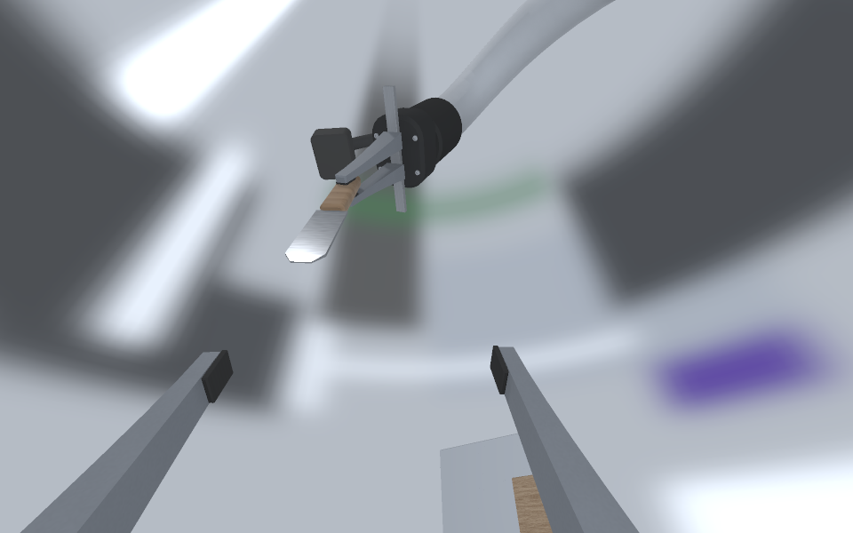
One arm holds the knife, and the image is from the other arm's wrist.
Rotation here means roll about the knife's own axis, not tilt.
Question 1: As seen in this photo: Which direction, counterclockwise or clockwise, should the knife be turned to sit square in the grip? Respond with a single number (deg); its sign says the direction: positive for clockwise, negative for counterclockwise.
-4
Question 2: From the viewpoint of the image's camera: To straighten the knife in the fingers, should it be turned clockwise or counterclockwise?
Counterclockwise
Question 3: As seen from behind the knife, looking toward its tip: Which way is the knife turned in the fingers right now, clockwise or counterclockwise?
Counterclockwise
